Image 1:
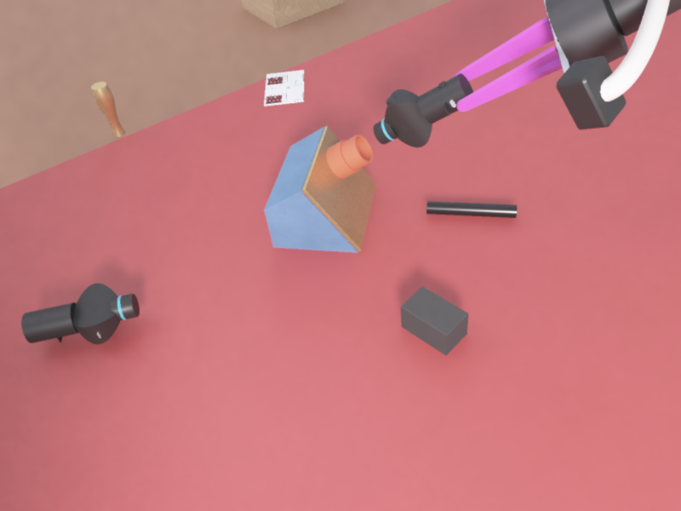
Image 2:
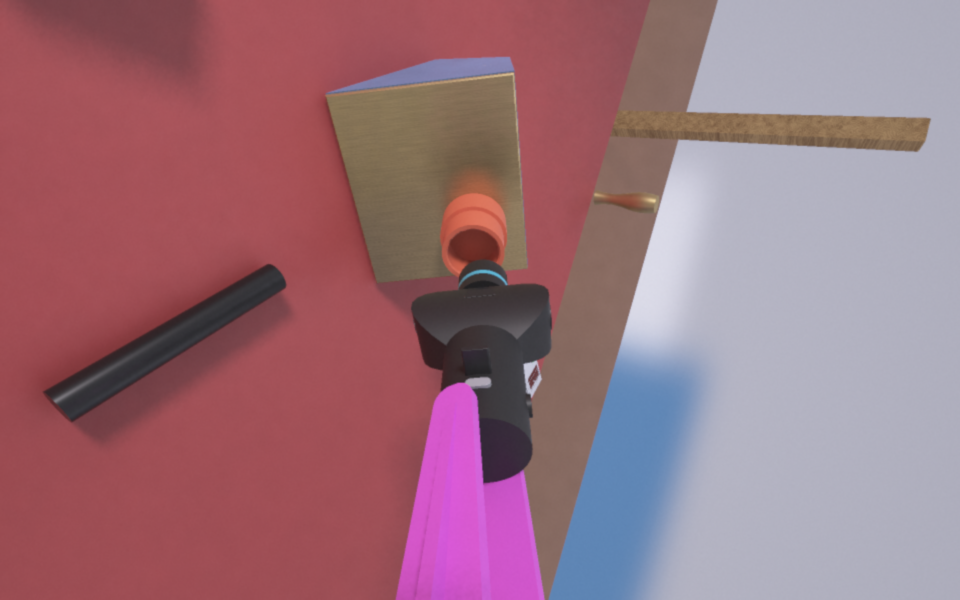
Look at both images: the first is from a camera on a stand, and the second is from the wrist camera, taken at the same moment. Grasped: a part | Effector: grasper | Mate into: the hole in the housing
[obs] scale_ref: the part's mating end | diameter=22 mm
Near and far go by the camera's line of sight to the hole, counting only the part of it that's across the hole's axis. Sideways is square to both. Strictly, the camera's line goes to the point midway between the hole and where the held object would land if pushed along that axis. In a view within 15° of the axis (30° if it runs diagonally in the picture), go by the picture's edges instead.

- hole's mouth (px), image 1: (364, 148)
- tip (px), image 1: (379, 134)
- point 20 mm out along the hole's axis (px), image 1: (380, 140)
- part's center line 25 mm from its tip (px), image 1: (400, 123)
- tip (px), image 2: (483, 279)
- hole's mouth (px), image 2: (473, 253)
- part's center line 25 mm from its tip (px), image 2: (483, 311)
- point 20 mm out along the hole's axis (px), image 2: (472, 274)
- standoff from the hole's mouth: 22 mm
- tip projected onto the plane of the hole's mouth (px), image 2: (483, 257)
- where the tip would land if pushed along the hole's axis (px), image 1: (361, 143)
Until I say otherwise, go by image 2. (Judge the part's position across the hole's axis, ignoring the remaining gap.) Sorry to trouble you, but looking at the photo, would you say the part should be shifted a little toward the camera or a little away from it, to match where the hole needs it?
toward
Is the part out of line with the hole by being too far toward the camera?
No
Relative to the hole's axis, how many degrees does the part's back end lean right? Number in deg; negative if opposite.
0
